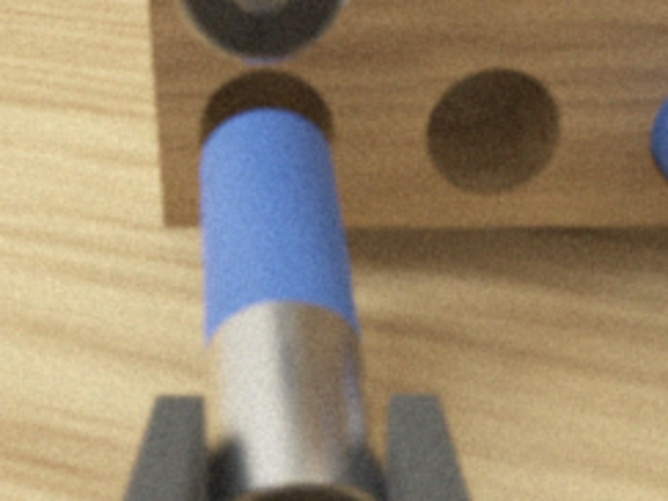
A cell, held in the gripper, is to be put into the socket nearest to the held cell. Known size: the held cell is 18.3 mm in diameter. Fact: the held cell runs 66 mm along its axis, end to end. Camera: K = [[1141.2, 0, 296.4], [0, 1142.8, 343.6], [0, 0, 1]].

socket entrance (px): (266, 134)
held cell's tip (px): (266, 166)
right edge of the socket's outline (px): (334, 135)
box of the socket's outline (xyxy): [199, 69, 334, 195]
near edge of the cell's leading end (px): (267, 109)
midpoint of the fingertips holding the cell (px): (296, 457)
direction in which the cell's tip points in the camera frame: [-0.07, -0.68, 0.73]
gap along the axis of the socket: 9.0 mm
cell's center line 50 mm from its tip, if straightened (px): (264, 369)
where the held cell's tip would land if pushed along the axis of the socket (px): (266, 140)
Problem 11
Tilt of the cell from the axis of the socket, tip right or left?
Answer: left
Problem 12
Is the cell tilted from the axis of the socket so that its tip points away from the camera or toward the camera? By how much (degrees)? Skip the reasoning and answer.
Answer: toward, 10°
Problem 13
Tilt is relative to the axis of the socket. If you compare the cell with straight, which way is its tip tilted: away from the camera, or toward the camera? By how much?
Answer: Toward the camera, 10 degrees
